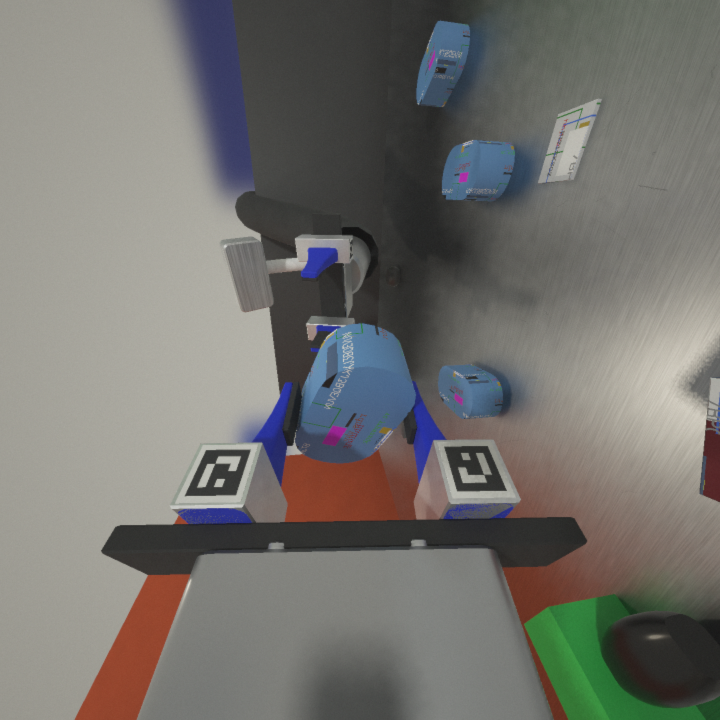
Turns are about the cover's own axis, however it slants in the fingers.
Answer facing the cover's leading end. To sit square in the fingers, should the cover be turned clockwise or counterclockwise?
Clockwise
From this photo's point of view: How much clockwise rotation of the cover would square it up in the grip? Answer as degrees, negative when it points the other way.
-24
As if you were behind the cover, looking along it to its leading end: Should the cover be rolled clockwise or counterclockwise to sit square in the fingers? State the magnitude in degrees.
24 degrees counterclockwise
